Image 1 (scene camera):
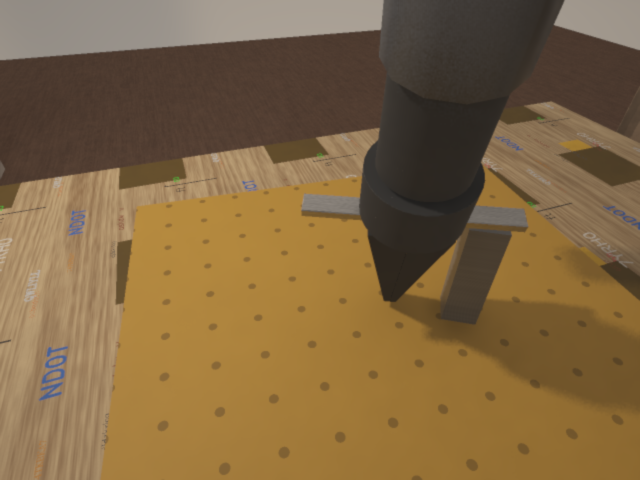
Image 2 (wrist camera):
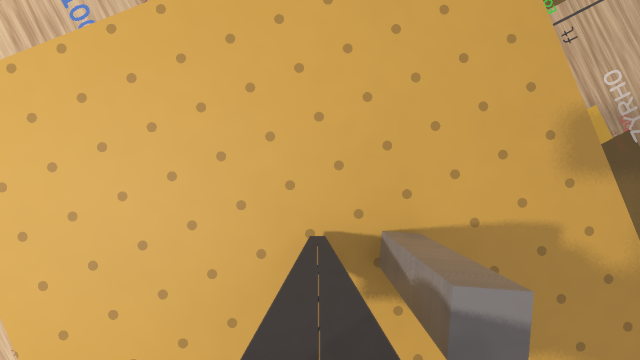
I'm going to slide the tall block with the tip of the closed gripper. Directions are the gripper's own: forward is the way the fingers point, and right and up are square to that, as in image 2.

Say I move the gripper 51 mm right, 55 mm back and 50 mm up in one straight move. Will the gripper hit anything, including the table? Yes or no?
Yes

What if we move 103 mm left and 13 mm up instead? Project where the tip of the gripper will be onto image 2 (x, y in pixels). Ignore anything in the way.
(149, 231)
